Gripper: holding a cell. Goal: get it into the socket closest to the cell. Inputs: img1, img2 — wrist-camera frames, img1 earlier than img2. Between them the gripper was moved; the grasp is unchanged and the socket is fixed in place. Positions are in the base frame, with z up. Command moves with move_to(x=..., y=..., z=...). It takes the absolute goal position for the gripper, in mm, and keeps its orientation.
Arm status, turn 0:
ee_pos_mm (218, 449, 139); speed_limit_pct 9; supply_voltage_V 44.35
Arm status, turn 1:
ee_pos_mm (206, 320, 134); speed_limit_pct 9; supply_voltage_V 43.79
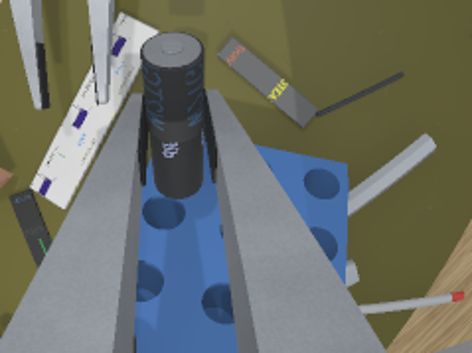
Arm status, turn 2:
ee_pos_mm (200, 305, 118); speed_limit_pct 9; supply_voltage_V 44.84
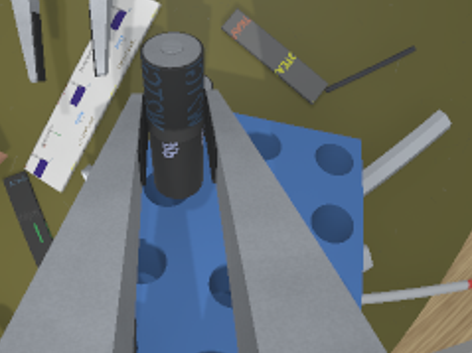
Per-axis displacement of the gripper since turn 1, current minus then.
(-6, -15, -16)
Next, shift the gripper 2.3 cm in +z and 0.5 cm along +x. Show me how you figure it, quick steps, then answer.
Now at (200, 305, 118)
Move by (5, 0, 23)
x: 200 + 5 = 205
y: 305 + 0 = 305
z: 118 + 23 = 141
Final answer: move_to(x=205, y=305, z=141)
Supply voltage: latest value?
44.84 V
